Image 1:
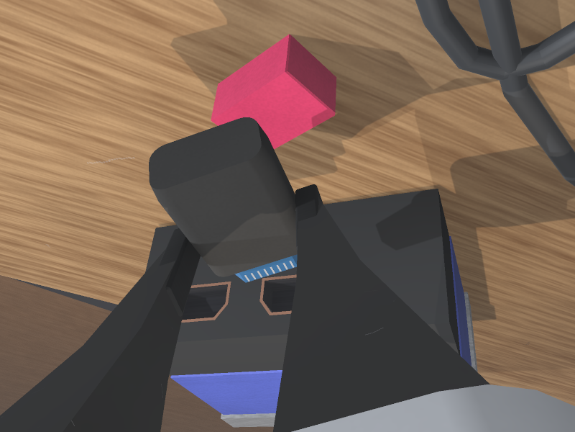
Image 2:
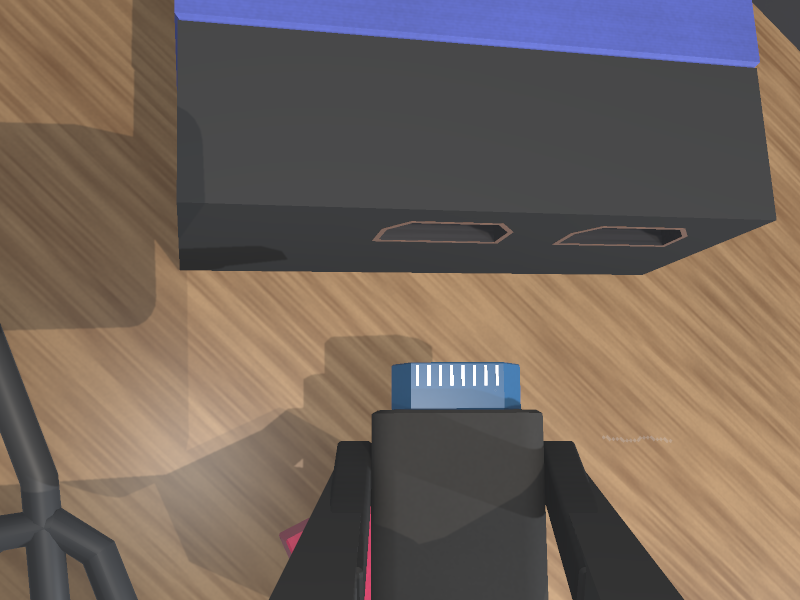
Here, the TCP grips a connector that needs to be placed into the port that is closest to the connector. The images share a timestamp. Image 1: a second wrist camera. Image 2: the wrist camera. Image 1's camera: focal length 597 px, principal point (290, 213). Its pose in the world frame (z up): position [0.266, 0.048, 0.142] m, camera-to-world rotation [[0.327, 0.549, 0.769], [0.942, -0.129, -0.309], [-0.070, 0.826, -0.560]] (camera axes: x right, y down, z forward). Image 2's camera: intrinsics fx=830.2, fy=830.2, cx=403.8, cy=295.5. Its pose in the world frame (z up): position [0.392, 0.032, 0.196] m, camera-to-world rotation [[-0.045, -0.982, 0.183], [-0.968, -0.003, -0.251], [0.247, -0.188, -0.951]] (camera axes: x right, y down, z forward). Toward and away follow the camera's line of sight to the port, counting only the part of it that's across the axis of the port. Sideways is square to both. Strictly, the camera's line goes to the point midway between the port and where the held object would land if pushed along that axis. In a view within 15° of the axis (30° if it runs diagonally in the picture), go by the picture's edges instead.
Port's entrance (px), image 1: (296, 293)
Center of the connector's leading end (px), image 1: (269, 259)
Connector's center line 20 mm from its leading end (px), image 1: (245, 220)
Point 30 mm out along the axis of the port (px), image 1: (262, 247)
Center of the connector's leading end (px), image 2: (455, 364)
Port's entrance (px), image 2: (446, 232)
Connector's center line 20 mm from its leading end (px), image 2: (456, 479)
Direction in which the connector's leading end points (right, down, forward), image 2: [0.00, -0.99, 0.17]
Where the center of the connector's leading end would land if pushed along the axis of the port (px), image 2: (447, 231)
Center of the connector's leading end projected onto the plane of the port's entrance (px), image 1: (295, 296)
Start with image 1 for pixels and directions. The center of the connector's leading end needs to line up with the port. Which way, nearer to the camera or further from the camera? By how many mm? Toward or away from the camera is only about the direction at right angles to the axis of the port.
0.7 mm further
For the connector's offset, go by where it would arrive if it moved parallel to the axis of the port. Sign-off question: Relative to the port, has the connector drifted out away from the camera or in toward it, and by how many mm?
In toward the camera, 0.7 mm
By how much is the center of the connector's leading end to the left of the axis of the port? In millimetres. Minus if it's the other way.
0.5
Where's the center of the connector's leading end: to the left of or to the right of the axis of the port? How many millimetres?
0.5 mm left
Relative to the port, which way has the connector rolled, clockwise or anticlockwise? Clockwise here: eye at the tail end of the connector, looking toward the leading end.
Anticlockwise
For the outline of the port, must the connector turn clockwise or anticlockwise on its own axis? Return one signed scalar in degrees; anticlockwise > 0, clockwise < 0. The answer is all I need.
-14
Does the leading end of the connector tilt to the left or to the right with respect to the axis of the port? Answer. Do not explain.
Left
